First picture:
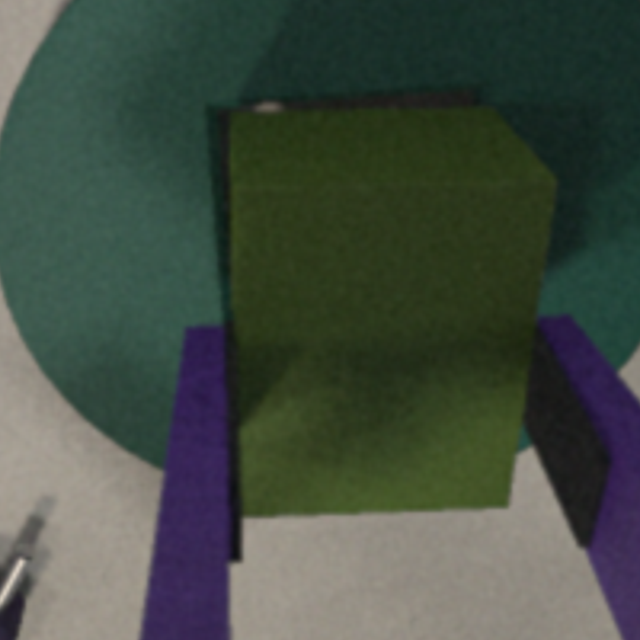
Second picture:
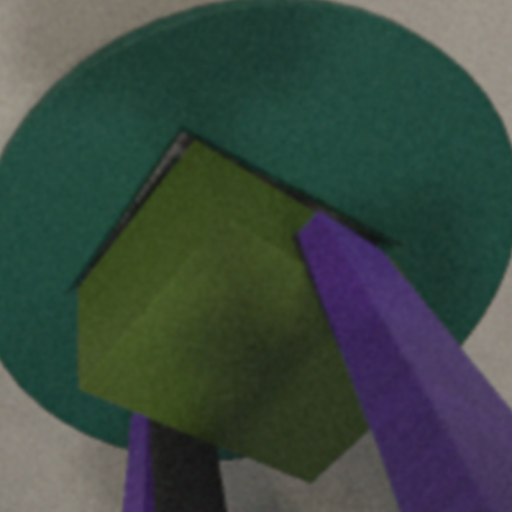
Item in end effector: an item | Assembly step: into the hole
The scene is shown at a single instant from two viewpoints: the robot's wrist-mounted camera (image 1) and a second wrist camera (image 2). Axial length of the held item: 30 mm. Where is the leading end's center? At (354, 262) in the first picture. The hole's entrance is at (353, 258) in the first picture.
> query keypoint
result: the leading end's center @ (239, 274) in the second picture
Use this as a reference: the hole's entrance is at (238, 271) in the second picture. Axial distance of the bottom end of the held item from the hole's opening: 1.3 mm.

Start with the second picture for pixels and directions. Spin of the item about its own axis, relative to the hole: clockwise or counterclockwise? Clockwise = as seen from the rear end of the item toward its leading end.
clockwise
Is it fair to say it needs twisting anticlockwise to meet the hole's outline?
Yes
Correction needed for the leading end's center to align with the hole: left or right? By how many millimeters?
0 mm
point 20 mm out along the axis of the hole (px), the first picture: (372, 321)
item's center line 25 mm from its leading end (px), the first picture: (379, 345)
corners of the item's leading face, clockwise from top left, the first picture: (230, 111), (491, 106), (460, 390), (233, 398)
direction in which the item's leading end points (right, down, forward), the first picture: [-0.05, -0.37, 0.93]
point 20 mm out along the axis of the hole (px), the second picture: (259, 330)
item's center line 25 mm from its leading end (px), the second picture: (267, 352)
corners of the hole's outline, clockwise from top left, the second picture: (183, 136), (397, 249), (281, 378), (74, 293)
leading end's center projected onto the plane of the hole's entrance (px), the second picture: (238, 271)
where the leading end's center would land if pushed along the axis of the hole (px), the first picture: (353, 258)
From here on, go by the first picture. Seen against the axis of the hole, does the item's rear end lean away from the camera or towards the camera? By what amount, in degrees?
0.0°
